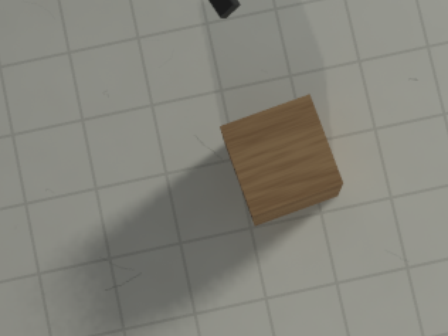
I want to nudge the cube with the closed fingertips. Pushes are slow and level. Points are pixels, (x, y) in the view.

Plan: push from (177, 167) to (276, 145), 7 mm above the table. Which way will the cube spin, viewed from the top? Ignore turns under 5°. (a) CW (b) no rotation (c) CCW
a
